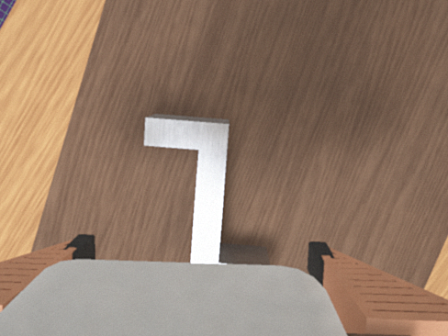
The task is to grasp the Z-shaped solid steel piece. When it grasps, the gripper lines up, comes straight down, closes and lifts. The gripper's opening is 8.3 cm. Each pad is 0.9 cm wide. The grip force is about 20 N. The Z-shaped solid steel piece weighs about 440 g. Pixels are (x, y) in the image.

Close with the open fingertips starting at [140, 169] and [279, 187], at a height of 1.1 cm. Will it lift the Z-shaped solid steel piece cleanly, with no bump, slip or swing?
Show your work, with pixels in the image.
Way in: clear.
The fingers overlap it by 1.4 cm from their tips.
Width at the pads: 1.5 cm
Once gripped, the pads press on it head-on.
Weight: about 440 g
Center of mass: [209, 200], 1.2 cm horizontally from the middle of where it's gripped
The pads can hold that.
Answer: Yes.
